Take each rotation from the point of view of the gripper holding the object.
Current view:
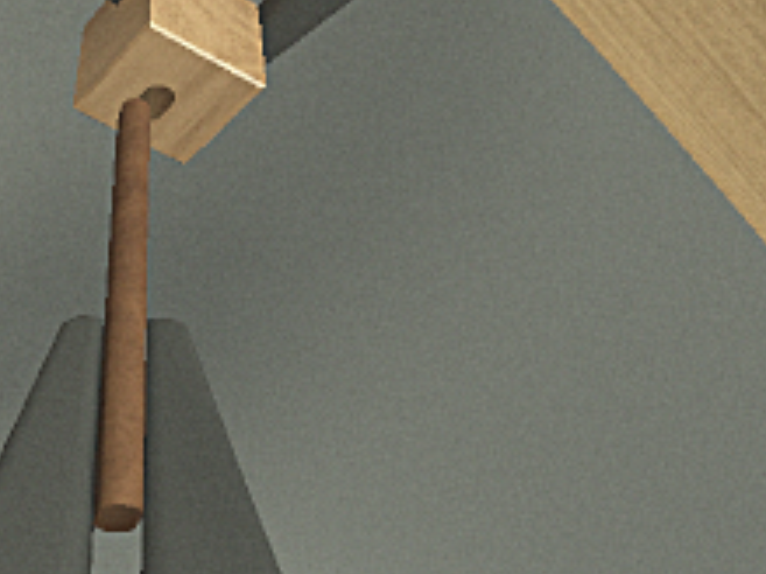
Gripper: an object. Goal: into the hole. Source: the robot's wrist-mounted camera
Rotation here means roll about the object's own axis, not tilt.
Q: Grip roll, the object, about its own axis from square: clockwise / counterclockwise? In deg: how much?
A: clockwise, 13°
